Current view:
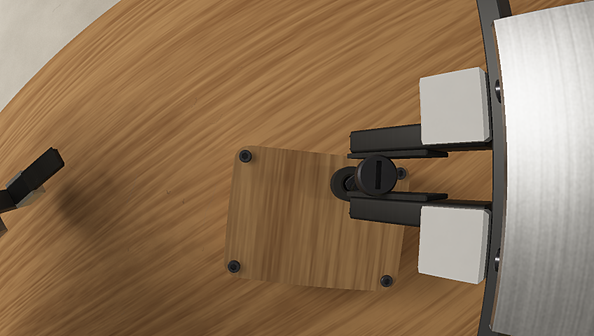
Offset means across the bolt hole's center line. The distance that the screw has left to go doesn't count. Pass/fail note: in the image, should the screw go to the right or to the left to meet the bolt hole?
To the right
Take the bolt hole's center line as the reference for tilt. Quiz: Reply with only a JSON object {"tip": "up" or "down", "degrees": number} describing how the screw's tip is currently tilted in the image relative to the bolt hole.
{"tip": "down", "degrees": 3}
